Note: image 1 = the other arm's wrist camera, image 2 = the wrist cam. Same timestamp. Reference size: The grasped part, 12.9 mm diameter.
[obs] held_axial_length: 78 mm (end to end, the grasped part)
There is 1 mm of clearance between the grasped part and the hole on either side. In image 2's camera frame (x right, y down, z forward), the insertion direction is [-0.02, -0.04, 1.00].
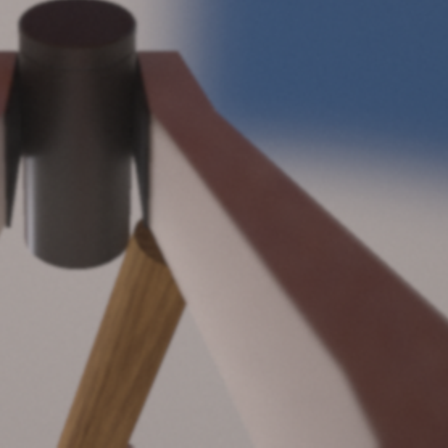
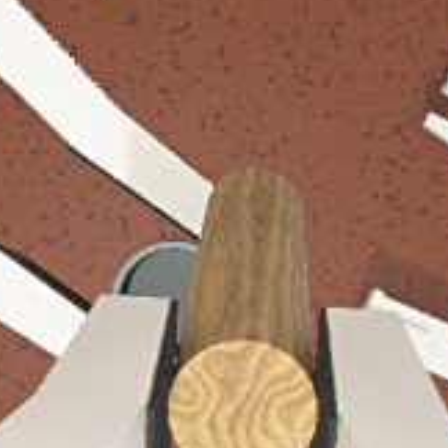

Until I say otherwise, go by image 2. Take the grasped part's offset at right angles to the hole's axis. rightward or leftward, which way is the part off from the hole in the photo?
rightward
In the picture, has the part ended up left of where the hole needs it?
No
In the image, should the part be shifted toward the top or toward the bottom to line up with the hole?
Toward the bottom
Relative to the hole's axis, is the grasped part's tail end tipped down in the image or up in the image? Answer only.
Down
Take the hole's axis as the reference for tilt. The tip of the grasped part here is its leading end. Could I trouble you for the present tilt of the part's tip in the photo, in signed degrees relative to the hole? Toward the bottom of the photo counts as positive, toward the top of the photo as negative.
-14°
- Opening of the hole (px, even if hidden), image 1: (77, 236)
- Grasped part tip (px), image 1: (170, 239)
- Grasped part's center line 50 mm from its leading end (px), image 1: (100, 421)
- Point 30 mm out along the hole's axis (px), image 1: (77, 370)
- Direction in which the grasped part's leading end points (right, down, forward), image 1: [0.22, -0.82, -0.53]
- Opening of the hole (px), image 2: (173, 303)
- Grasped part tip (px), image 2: (253, 215)
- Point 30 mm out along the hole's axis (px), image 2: (170, 311)
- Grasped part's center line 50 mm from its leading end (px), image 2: (247, 322)
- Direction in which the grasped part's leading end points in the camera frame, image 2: [0.03, -0.28, 0.96]
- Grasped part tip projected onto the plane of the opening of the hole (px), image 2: (253, 216)
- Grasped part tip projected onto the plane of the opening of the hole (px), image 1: (171, 230)
